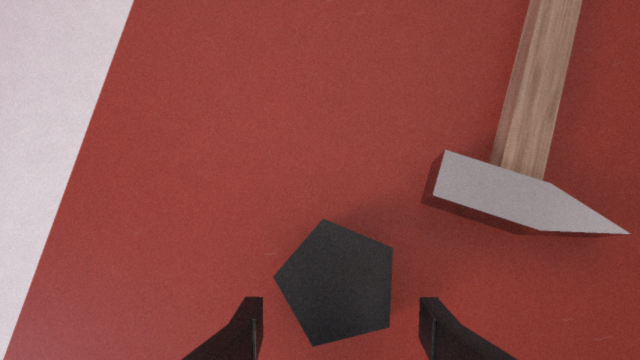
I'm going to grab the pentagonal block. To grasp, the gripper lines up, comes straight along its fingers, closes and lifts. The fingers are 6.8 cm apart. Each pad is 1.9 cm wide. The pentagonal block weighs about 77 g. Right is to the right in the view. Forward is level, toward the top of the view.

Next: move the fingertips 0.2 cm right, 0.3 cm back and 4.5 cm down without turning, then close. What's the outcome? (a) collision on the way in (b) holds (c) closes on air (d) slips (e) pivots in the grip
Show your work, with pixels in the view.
Open fingertips: (278, 313) and (402, 313)
Their height above the table: 1.7 cm
Way in: clear.
The fingers overlap it by 1.7 cm from their tips.
Width at the pads: 5.4 cm
Once gripped, the pads press on it about 20° from head-on.
Weight: about 77 g
Center of mass: (336, 281)
The pads can hold that.
Answer: b
